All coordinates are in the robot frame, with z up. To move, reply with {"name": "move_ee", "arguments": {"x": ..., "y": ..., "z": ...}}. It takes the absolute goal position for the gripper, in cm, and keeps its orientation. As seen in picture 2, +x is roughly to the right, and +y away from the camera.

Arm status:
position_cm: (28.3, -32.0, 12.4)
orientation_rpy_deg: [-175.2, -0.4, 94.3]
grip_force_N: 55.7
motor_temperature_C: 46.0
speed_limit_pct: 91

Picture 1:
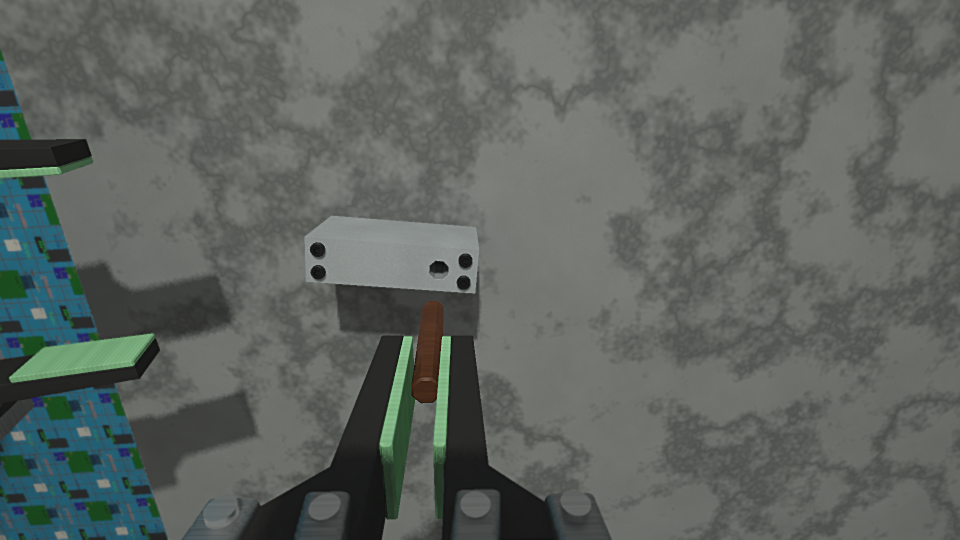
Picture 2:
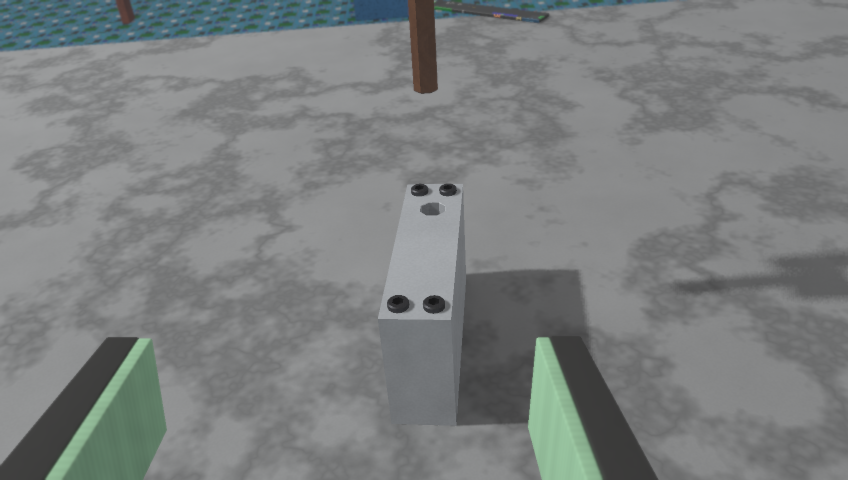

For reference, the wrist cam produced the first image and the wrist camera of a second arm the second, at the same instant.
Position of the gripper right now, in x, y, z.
(28.3, -32.0, 12.4)
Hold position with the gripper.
{"name": "move_ee", "arguments": {"x": 28.3, "y": -32.0, "z": 12.4}}
